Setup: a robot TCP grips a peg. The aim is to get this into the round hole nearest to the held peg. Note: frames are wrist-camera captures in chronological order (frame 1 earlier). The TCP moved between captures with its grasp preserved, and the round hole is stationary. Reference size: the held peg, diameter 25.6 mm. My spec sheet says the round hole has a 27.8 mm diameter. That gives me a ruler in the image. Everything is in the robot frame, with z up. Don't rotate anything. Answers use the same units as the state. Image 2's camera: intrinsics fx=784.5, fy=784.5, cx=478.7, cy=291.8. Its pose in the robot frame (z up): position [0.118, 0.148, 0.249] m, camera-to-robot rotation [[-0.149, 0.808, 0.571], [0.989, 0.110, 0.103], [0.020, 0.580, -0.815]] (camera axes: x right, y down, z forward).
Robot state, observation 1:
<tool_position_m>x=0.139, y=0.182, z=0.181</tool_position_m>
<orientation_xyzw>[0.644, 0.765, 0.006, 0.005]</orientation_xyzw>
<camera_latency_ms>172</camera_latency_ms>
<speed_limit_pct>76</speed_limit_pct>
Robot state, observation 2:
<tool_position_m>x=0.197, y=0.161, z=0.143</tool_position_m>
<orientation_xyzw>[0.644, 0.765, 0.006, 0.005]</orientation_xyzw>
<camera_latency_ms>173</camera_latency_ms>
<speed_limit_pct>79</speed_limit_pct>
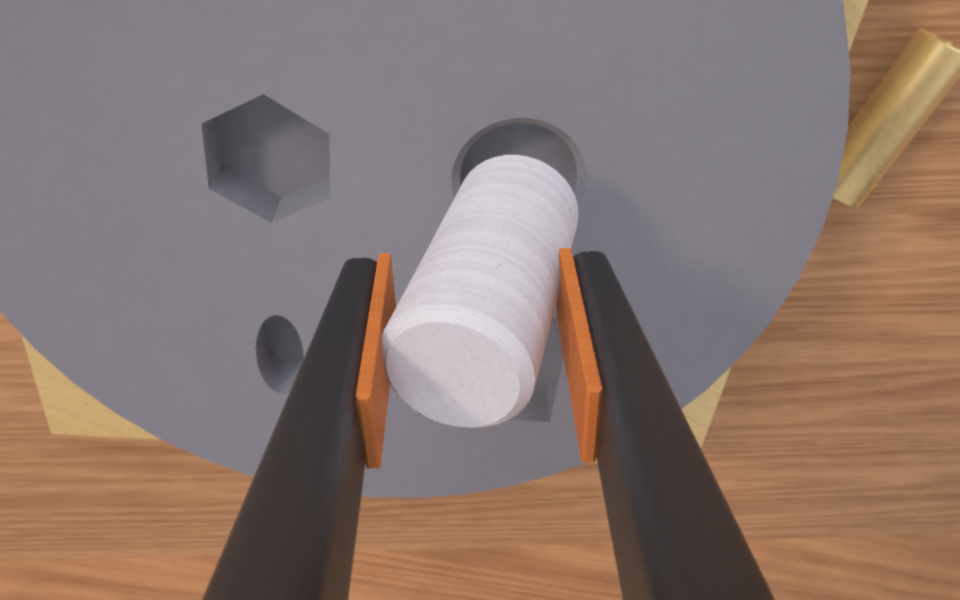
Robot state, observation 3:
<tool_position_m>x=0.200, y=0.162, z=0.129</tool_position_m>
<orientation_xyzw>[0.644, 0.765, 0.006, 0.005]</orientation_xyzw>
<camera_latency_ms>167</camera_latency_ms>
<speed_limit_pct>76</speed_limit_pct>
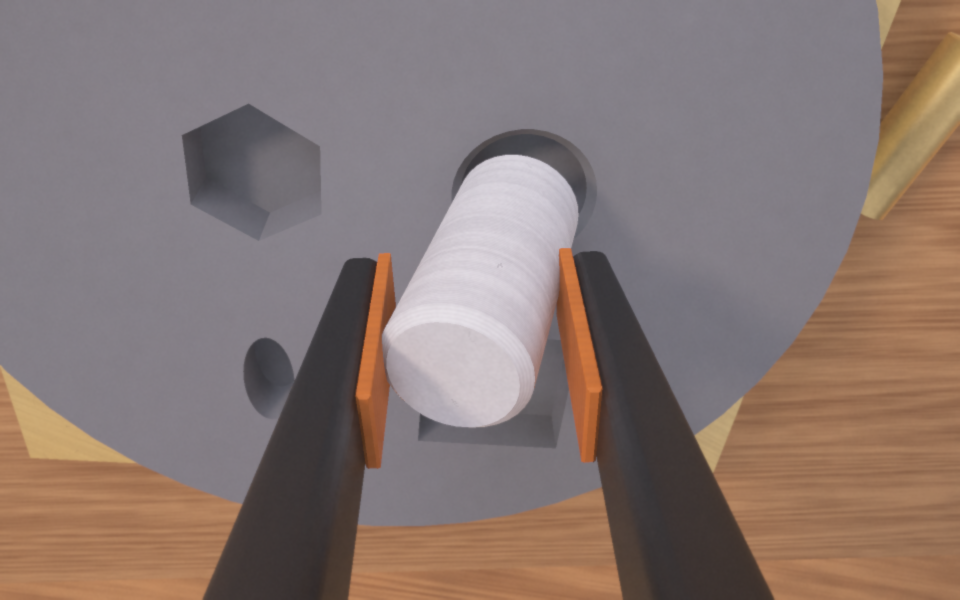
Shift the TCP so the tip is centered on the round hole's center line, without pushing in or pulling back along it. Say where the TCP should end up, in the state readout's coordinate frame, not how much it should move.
x=0.201, y=0.164, z=0.129
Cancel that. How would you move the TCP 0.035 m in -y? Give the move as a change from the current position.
x=0.000, y=-0.035, z=0.000
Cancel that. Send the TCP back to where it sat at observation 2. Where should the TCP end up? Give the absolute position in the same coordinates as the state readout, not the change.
x=0.197, y=0.161, z=0.143
